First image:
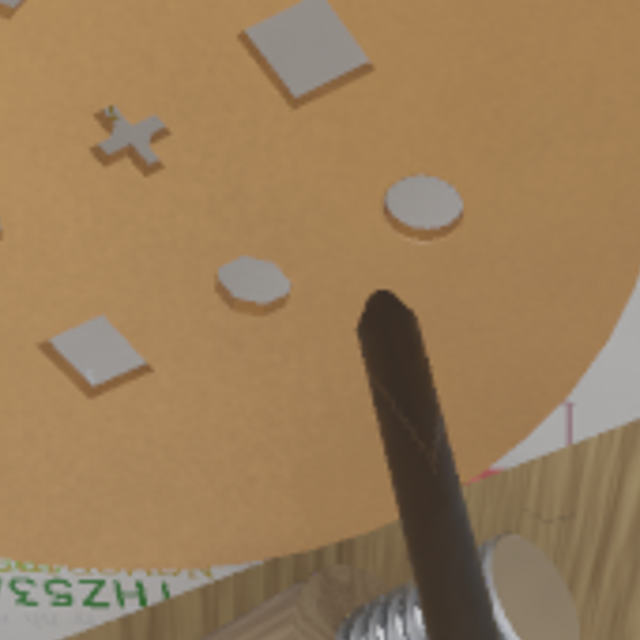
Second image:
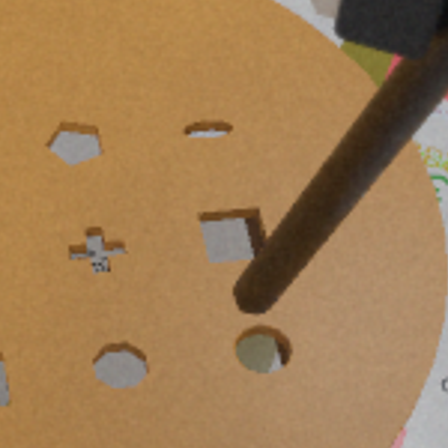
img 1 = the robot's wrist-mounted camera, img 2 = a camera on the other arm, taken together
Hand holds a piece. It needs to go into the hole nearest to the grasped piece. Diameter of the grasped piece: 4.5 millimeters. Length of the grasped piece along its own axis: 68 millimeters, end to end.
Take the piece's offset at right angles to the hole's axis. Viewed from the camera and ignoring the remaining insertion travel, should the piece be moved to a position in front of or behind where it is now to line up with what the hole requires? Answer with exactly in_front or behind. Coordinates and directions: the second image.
behind
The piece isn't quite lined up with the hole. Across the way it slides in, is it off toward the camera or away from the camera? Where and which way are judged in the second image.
toward
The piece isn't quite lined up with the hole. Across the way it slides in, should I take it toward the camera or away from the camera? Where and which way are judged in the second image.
away
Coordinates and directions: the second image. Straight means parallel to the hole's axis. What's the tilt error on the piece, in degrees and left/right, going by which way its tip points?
13° left
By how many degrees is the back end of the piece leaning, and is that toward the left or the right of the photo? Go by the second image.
13°, toward the right.
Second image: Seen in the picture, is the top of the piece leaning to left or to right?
right
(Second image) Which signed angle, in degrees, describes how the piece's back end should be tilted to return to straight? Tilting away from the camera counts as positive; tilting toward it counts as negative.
+10°
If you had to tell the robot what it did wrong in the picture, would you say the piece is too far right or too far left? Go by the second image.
I'd say it's too far left.
